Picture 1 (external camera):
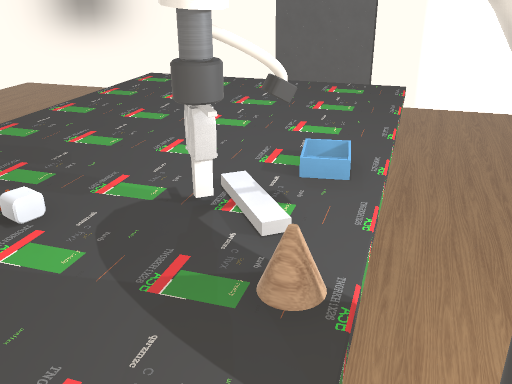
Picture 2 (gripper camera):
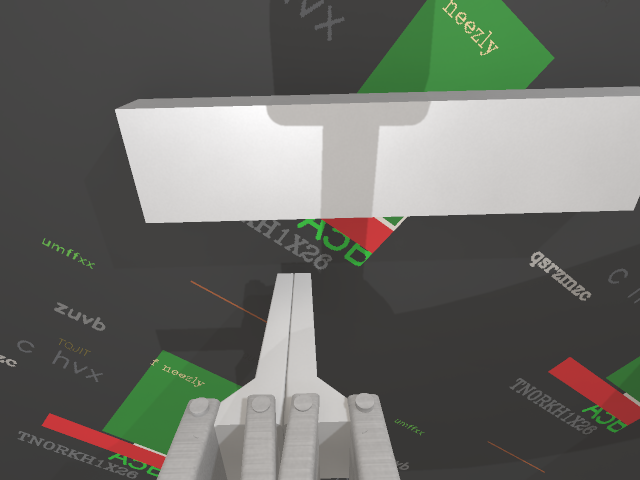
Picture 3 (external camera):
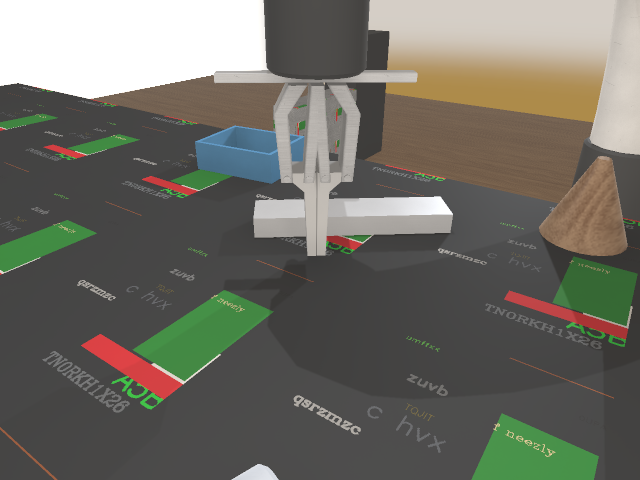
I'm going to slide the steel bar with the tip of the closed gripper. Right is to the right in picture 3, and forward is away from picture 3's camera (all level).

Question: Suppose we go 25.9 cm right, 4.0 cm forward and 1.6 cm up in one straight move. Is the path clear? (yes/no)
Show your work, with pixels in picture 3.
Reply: Path of the gripper's tip: (315, 247) to (636, 208)
Height above the table: 1.1 cm to 2.7 cm
After 19.7 cm, a finger hits the wooden cone at (560, 211).
Answer: no
